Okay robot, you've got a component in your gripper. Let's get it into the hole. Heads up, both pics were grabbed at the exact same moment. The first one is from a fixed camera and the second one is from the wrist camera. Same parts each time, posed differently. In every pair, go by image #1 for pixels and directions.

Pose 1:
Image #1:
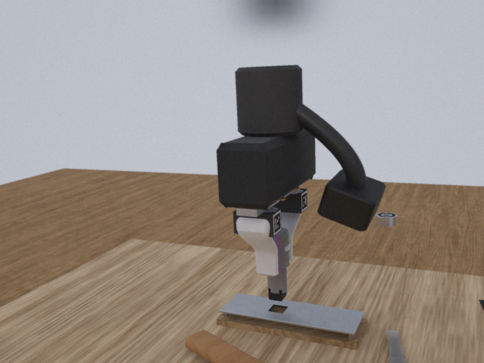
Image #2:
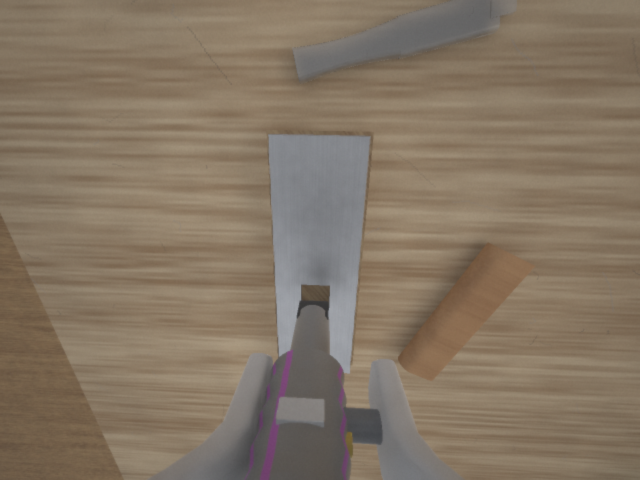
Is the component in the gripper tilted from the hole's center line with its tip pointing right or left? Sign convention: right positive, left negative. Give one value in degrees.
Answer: 0
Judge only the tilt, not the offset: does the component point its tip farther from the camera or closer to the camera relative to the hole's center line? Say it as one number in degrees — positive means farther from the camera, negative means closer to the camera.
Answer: 0
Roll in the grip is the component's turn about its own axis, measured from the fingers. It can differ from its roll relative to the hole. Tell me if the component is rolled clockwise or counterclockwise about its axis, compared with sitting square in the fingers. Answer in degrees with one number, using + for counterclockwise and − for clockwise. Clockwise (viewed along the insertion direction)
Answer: 0
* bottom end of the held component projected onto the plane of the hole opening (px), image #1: (278, 308)

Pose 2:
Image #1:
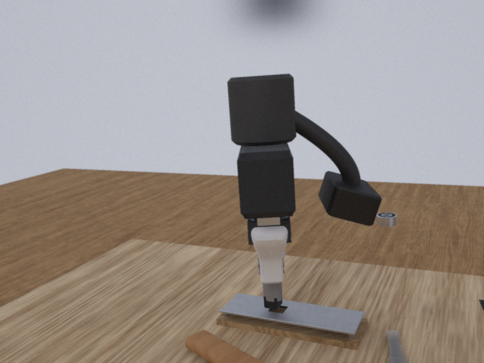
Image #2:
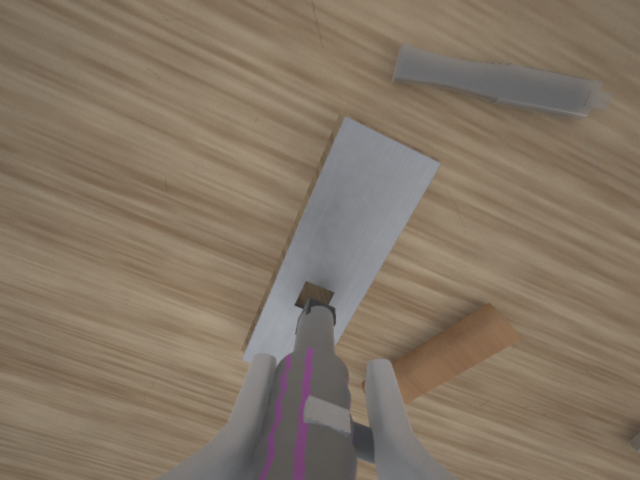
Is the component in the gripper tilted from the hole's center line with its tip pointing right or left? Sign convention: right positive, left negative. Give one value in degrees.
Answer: 1
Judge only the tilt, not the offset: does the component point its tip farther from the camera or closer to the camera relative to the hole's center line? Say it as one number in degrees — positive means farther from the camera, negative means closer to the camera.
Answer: 0
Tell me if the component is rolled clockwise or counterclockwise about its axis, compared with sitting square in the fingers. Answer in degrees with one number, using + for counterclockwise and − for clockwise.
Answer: -24
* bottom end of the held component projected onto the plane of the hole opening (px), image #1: (273, 309)

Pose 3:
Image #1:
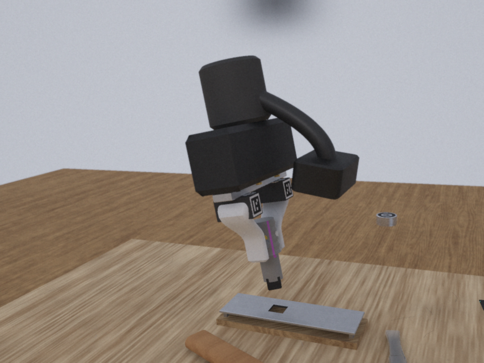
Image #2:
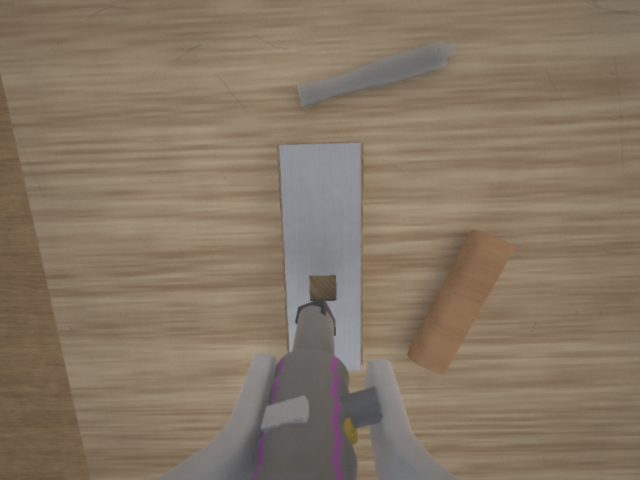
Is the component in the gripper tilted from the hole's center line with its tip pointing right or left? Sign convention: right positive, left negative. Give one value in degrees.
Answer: 9
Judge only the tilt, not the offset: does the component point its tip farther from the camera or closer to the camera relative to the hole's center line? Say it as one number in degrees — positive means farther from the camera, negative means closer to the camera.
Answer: -6
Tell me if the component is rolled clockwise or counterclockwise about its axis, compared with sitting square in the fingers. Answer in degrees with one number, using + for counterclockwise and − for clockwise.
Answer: 26
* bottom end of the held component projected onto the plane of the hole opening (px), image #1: (275, 307)
